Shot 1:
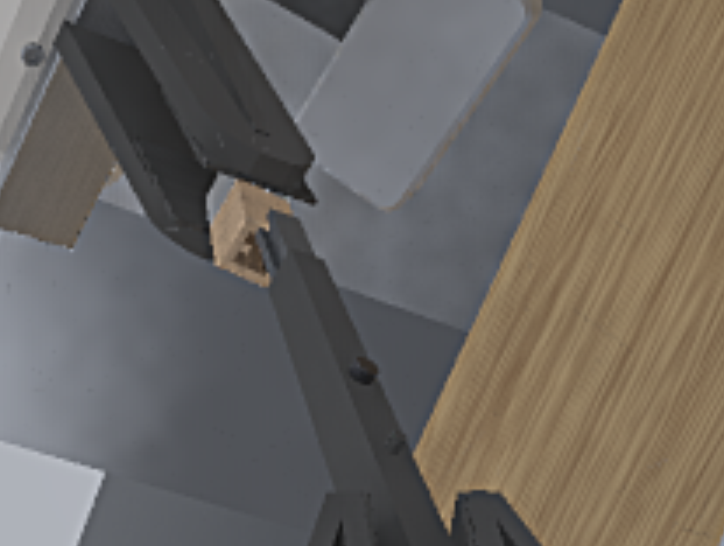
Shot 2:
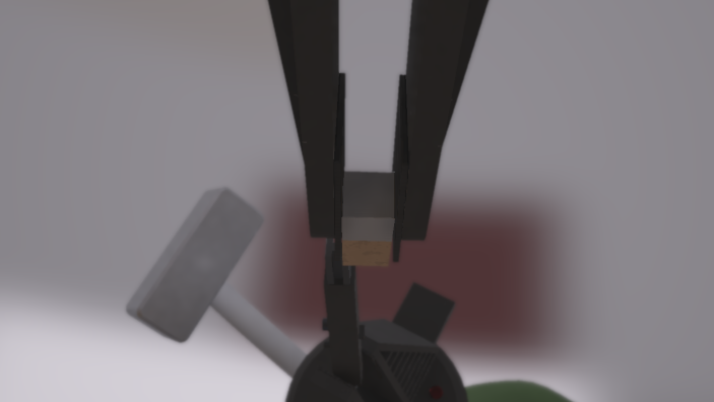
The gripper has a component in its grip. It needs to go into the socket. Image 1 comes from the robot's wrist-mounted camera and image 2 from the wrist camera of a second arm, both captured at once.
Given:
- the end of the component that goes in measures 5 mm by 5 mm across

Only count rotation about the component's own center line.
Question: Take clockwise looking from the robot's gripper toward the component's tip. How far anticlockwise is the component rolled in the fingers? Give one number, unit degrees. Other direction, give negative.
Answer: -27
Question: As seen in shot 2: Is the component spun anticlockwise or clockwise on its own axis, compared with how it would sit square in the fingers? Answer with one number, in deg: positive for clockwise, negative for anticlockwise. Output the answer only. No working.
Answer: -27
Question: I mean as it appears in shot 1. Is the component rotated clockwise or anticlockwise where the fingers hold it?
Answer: Clockwise
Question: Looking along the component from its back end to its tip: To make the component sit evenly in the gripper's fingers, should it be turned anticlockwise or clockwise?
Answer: Anticlockwise
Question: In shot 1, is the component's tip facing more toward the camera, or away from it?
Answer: Away
